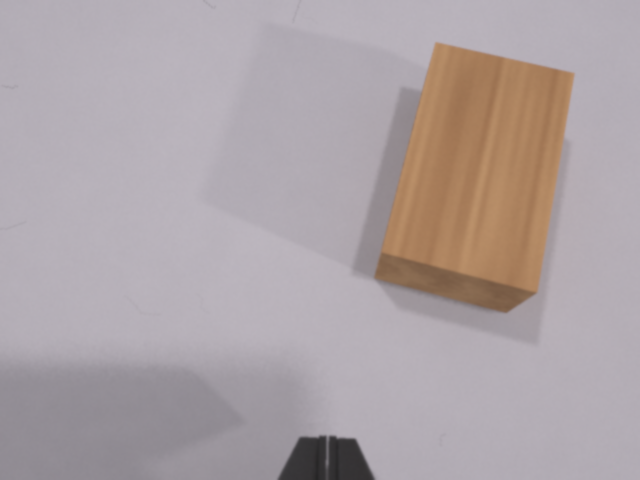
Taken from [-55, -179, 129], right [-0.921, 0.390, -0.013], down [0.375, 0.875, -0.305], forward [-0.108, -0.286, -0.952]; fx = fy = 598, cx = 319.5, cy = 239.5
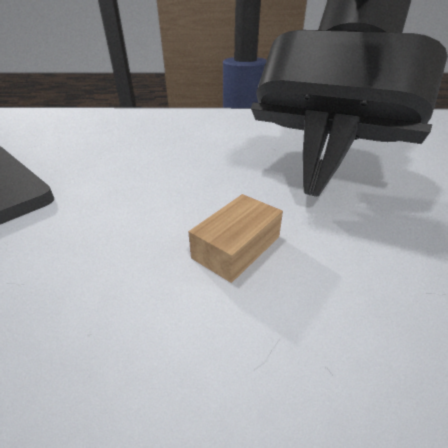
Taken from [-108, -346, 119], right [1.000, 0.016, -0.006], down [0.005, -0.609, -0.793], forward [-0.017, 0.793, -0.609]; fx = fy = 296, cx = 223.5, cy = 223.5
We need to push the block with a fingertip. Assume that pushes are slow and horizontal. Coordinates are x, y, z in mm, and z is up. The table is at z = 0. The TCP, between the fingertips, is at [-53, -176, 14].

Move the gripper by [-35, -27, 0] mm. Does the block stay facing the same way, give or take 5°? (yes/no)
yes
